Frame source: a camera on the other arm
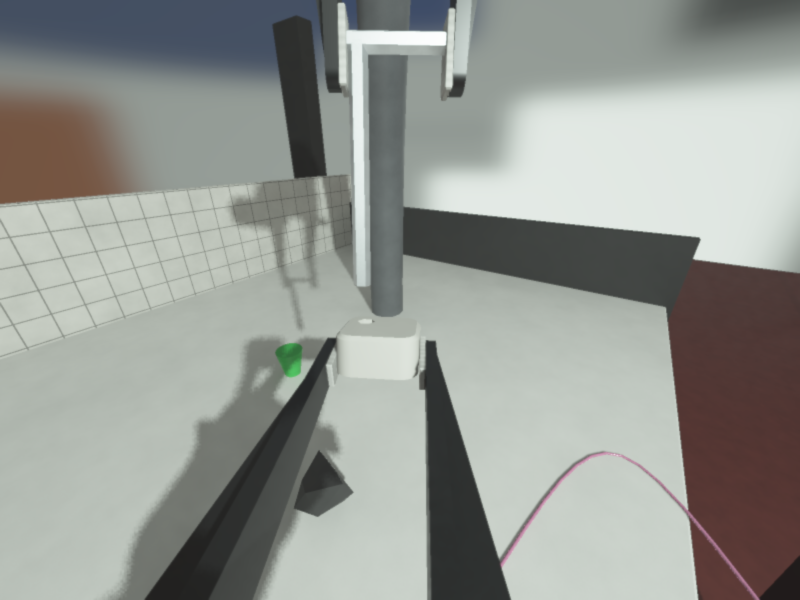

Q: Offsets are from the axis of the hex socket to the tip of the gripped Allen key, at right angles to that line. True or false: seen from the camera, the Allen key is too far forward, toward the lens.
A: True
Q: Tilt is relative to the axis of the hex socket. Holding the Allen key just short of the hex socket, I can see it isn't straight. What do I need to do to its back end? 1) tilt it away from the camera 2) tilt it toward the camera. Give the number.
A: 1
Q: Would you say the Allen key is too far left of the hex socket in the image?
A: Yes
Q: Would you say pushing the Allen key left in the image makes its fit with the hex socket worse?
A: Yes
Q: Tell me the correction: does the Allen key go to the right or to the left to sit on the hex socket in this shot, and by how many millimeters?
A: To the right, 1.6 millimeters
